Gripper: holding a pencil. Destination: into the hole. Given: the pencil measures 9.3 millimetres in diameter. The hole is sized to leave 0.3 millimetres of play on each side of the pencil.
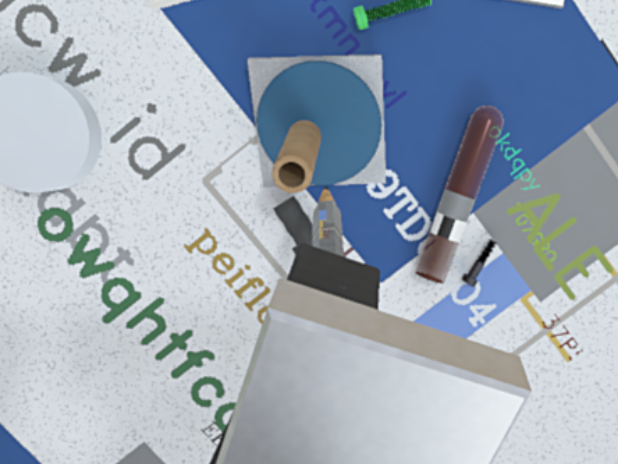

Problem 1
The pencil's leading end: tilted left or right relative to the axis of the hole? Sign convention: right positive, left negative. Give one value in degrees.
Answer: -5

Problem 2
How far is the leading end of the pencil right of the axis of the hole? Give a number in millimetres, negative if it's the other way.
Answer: 13.0

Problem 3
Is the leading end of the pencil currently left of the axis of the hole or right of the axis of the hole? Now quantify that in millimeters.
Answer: 13.0 mm right

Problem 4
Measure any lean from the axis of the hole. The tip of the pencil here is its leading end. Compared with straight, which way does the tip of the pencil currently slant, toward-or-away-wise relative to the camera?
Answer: Toward the camera

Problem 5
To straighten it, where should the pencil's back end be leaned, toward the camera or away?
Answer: It should be leaned toward the camera.
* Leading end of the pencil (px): (325, 187)
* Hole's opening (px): (291, 174)
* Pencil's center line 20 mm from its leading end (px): (326, 209)
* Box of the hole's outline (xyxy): [278, 161, 305, 187]
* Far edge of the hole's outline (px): (288, 187)
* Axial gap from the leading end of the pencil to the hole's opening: 1.8 mm
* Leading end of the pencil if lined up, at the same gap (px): (291, 176)
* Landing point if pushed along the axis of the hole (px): (326, 185)
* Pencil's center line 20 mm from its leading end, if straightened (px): (322, 206)
